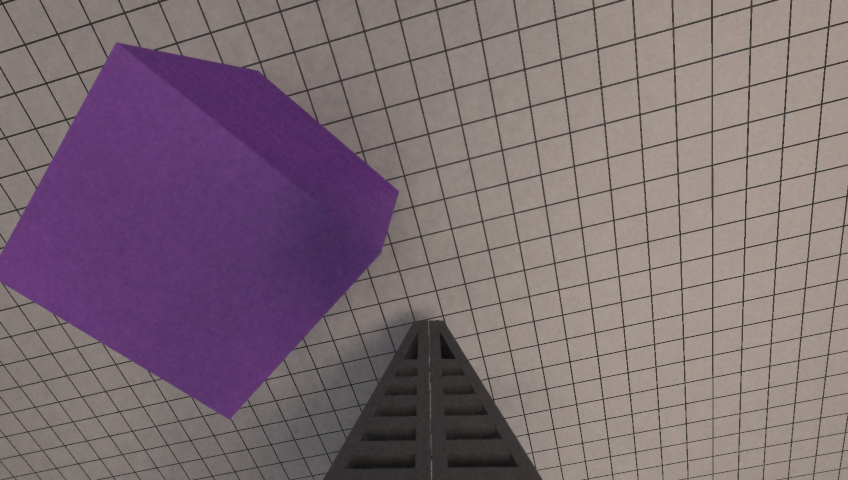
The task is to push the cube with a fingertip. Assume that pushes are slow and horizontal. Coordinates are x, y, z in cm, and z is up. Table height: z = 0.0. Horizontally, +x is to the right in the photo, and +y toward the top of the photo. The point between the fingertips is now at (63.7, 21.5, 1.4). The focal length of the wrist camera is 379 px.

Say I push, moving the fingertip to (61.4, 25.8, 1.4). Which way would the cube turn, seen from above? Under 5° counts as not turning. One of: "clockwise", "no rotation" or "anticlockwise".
anticlockwise

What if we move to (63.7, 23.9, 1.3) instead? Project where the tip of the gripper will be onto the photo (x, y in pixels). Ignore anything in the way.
(429, 270)

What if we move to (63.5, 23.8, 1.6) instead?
(421, 275)
